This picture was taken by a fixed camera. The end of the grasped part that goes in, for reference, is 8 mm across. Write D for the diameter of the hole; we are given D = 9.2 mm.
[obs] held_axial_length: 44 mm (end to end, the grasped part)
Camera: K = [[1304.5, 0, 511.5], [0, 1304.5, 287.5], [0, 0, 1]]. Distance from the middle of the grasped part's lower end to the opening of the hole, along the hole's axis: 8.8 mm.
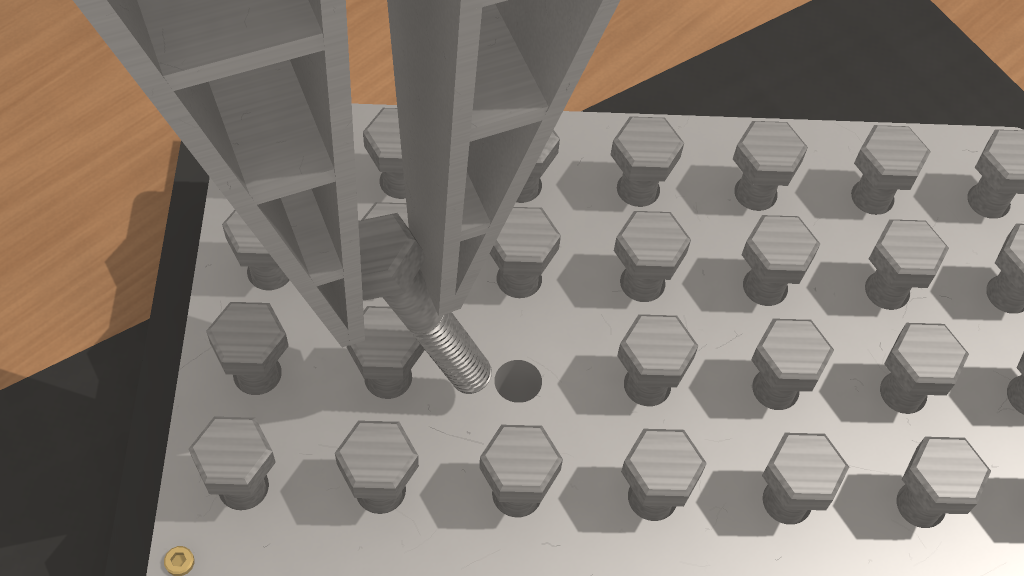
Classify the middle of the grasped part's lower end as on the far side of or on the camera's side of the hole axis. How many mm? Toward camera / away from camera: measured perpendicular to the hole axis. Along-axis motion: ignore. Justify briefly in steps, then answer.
Tip at [473, 376], hole at [518, 381]
Gap along the axis ≈ 8.8 mm
Pushed straight in, it lands at [472, 397]
Its miss has a component of 19.1 px towards the camera
Scale that way ≈ 4.68 px/mm
Offset = 19.1 / 4.68 = 4.1 mm
Final answer: 4.1 mm to the camera's side
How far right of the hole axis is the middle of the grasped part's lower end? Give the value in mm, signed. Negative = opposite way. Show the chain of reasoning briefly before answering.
Tip at [473, 376], hole at [518, 381]
Gap along the axis ≈ 8.8 mm
Pushed straight in, it lands at [472, 397]
Its miss has a component of 44.7 px left
Scale that way ≈ 5.2 px/mm
Offset = 44.7 / 5.2 = 8.6 mm
Final answer: -8.6
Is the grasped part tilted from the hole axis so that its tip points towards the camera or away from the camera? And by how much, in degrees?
2° towards
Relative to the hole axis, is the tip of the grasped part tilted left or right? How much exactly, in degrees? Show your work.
Tip at [473, 376]
30 mm back along its center line: [407, 291]
If it were straight, that would be at [476, 294]
The difference has a component of 68.9 px left
At about 6.0 px/mm, that's 68.9 / 6.0 = 11.5 mm
Its upper end leans asin(11.5 / 30) = 23° that way, so its tip points right
Final answer: 23° right
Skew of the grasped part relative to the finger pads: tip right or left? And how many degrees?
20° right
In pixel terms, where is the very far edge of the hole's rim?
[519, 359]
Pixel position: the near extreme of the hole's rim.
[516, 402]
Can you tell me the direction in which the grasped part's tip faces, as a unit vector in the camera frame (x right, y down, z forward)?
[0.34, 0.52, 0.78]
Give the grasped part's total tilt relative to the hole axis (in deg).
23
